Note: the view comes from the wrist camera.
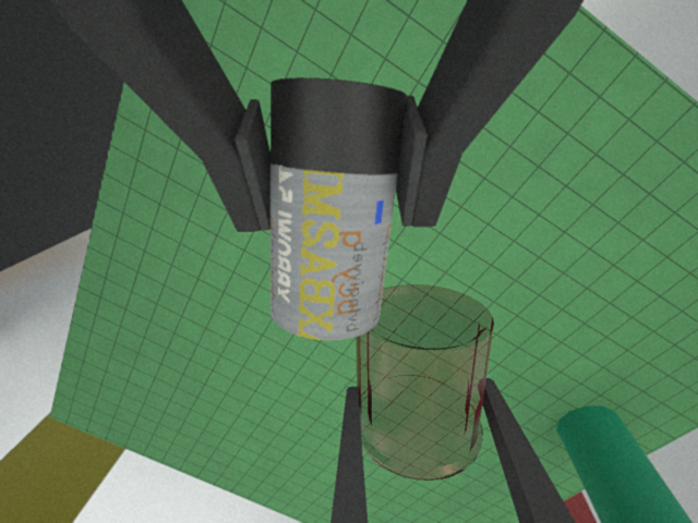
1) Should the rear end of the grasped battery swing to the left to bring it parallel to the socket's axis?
Yes
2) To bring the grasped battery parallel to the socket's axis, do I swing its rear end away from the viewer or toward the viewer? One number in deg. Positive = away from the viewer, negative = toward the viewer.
-1
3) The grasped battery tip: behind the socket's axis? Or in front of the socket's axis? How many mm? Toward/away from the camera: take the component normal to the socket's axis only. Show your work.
Leading end at (325, 310), socket at (421, 311)
Gap along the axis ≈ 1.7 mm
Pushed straight in, it lands at (325, 315)
Its miss has a component of 5.1 px toward the viewer
Scale that way ≈ 1.6 px/mm
Offset = 5.1 / 1.6 = 3.2 mm
So: 3.2 mm in front
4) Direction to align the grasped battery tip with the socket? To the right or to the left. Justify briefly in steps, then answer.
Leading end at (325, 310), socket at (421, 311)
Gap along the axis ≈ 1.7 mm
Pushed straight in, it lands at (325, 315)
Its miss has a component of 96.0 px to the left
Scale that way ≈ 3.25 px/mm
Offset = 96.0 / 3.25 = 29.5 mm
So: Right
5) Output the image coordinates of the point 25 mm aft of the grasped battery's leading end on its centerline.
(330, 231)
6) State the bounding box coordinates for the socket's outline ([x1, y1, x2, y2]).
[367, 288, 480, 343]
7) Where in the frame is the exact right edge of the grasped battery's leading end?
(379, 316)
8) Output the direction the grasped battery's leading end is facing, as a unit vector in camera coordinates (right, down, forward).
[-0.08, 0.94, 0.34]
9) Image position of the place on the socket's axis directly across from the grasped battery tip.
(422, 306)
